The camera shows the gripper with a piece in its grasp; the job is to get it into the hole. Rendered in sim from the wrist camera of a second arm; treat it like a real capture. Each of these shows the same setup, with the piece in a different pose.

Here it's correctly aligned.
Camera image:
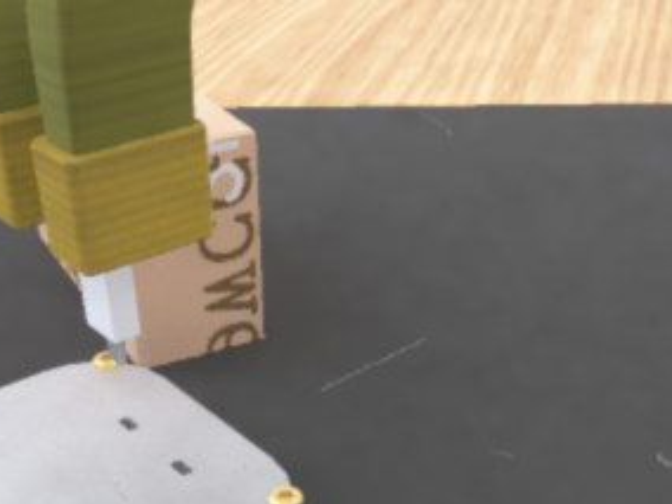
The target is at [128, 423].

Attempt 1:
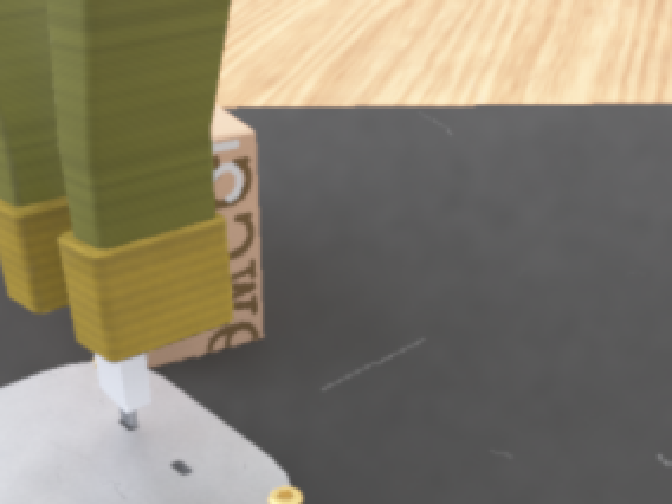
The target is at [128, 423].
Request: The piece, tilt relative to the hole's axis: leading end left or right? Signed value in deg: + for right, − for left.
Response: -0.4
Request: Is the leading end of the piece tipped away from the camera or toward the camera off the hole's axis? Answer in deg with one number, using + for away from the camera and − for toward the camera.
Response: 6.4
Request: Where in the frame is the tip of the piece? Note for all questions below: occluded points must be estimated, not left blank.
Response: [129, 421]
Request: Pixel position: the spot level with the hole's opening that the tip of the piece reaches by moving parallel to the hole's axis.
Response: [129, 423]

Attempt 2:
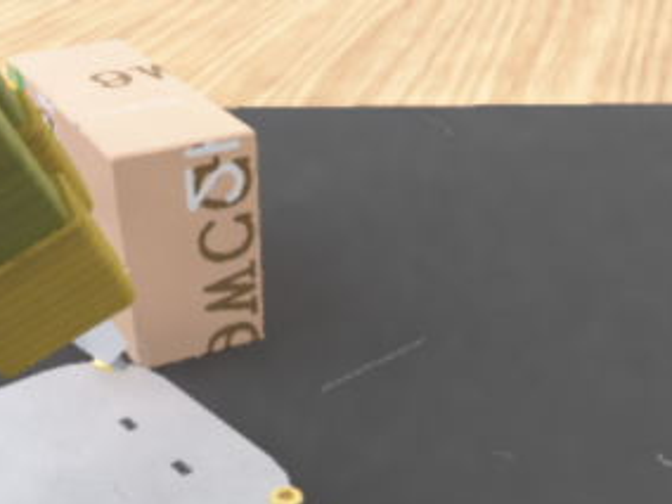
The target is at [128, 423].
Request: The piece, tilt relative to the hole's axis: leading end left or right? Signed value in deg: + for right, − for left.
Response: 21.8
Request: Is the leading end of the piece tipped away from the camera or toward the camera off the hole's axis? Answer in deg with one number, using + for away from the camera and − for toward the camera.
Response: 17.7
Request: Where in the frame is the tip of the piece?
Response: [119, 366]
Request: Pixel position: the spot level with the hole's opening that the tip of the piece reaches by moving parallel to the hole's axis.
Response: [128, 428]

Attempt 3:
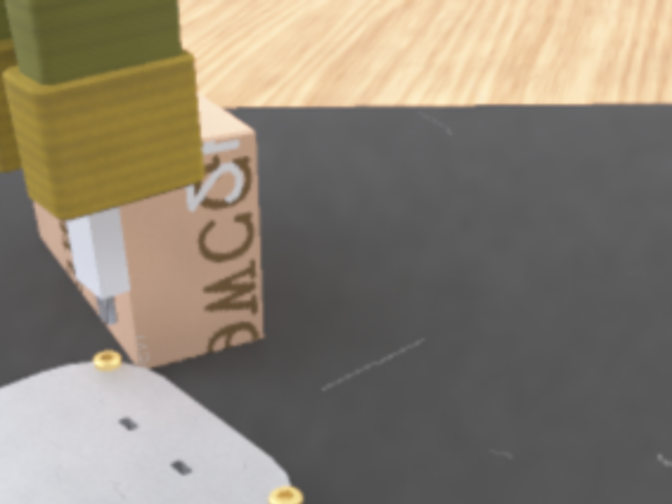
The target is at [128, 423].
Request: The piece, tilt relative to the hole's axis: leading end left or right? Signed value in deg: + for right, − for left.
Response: 0.0
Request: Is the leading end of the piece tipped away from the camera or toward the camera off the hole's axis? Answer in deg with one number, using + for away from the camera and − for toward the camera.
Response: 0.0
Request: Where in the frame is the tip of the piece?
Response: [108, 319]
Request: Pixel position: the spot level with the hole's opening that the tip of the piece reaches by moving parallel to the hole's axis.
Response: [127, 437]

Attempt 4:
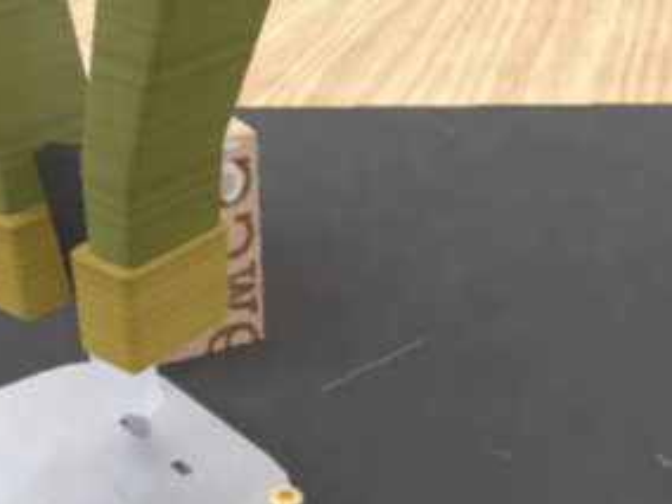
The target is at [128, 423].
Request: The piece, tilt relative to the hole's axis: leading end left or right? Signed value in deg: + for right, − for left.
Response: 5.2
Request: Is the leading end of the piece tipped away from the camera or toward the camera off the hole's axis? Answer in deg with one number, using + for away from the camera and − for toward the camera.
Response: 0.6
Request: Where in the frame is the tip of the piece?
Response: [141, 433]
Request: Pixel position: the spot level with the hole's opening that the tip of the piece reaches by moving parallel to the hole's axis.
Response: [141, 435]

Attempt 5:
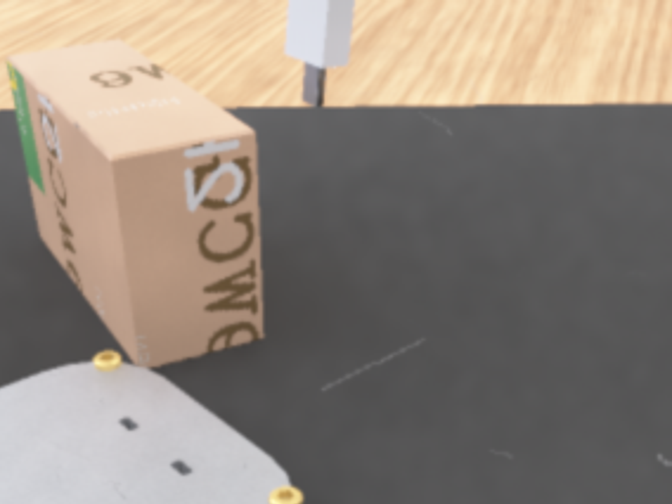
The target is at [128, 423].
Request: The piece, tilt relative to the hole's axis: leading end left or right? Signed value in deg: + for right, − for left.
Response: -5.4
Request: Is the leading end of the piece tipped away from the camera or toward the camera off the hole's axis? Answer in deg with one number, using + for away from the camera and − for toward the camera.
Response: -1.2
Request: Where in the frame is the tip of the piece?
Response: [312, 103]
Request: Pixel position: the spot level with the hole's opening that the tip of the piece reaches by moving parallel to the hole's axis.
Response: [312, 385]

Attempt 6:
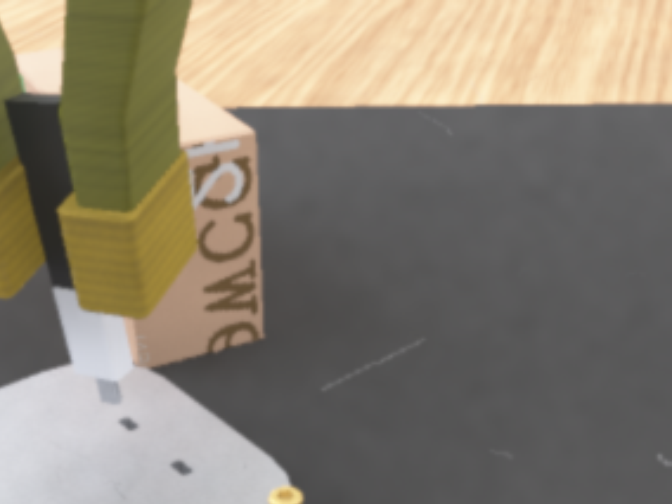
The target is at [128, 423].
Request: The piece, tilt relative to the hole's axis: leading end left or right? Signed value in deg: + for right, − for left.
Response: 3.7
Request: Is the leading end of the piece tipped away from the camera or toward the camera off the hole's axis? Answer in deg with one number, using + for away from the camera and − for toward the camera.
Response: -2.9
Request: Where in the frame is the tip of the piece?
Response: [111, 401]
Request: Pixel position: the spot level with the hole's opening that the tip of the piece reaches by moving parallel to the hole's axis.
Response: [116, 428]

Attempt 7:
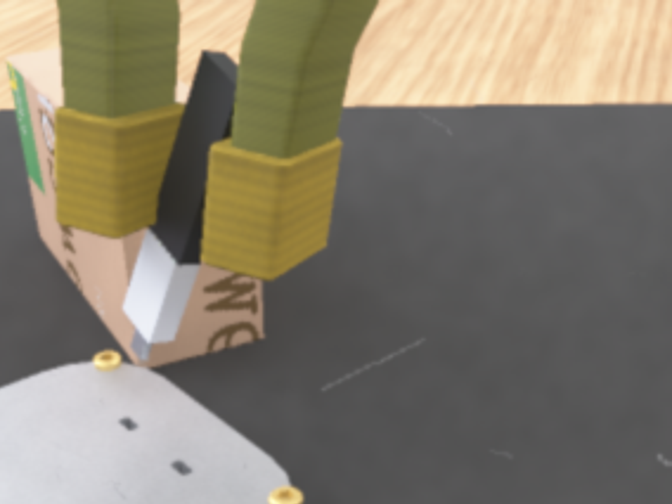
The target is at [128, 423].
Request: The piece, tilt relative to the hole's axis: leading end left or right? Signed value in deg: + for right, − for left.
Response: -21.0
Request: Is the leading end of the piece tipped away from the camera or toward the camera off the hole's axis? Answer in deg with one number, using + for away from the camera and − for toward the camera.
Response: 10.0
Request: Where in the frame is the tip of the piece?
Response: [138, 352]
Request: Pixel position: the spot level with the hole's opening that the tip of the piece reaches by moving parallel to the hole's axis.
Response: [147, 416]
